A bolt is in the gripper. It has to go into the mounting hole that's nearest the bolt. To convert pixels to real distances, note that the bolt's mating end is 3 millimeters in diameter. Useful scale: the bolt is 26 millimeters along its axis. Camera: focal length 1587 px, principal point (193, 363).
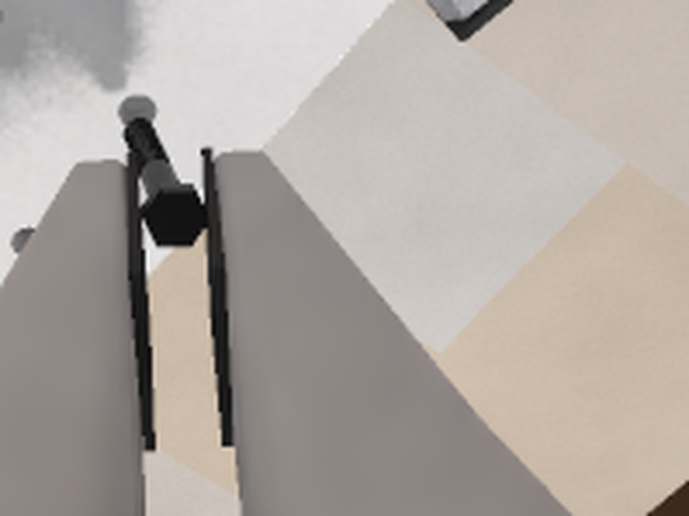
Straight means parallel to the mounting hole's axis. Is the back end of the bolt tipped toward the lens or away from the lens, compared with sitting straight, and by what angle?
Toward the lens, 16.3°
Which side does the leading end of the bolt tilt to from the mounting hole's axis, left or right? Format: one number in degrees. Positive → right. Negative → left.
-4.2
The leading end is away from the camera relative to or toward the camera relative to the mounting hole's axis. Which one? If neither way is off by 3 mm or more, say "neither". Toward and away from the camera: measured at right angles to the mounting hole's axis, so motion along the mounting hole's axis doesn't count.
neither
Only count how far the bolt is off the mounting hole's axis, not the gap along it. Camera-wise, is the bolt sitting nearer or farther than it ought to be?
nearer
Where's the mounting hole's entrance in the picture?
(137, 111)
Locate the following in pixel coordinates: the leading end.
(139, 132)
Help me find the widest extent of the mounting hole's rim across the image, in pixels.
39 px
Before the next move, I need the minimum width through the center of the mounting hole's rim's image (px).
34 px
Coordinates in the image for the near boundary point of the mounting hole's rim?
(135, 94)
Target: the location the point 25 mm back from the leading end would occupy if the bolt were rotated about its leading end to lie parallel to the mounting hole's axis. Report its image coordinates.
(163, 299)
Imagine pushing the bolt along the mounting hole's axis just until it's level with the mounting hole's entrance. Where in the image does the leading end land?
(133, 93)
